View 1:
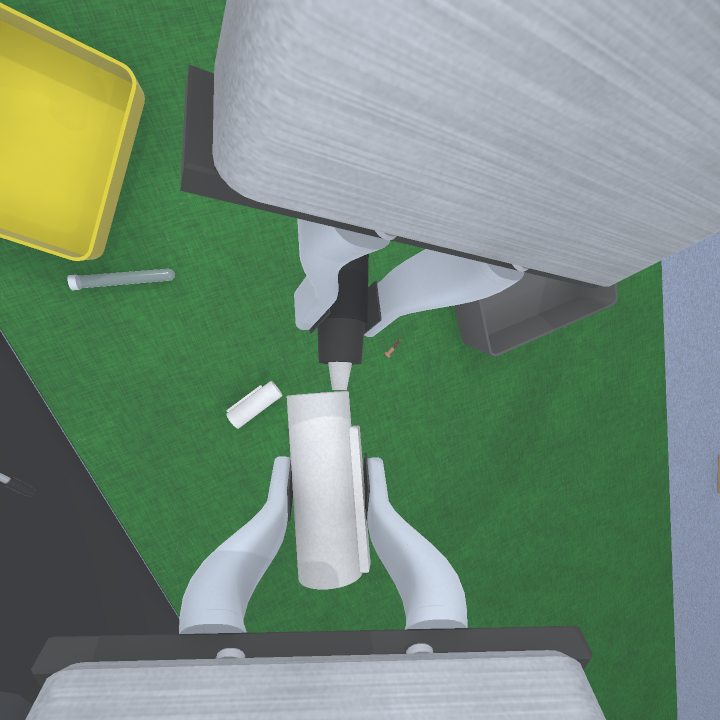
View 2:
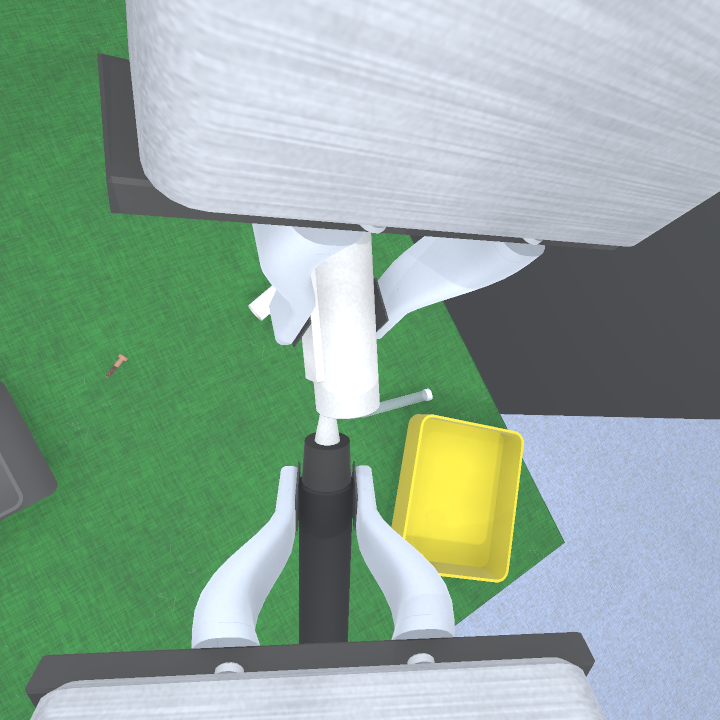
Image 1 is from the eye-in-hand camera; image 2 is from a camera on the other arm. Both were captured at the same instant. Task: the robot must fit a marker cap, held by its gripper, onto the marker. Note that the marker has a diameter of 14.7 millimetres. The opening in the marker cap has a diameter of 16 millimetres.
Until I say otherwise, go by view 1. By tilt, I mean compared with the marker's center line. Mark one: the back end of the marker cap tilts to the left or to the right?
right

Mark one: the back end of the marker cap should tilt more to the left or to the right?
left

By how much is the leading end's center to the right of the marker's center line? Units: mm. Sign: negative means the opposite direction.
-6

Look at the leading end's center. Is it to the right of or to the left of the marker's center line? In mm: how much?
6 mm left

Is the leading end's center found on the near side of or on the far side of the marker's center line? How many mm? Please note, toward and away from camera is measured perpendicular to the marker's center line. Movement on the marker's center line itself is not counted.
0 mm
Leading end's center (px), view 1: (317, 393)
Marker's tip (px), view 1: (339, 390)
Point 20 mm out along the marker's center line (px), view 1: (337, 457)
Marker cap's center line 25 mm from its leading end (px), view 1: (323, 477)
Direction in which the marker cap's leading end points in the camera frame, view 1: [-0.08, -0.99, 0.08]
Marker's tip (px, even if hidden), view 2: (327, 413)
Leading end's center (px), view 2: (348, 406)
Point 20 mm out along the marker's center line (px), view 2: (329, 344)
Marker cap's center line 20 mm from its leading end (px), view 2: (343, 340)
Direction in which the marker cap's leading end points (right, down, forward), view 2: [0.06, 0.96, 0.27]
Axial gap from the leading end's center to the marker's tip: 1 mm
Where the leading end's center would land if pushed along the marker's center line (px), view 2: (347, 410)
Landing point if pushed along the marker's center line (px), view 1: (318, 389)
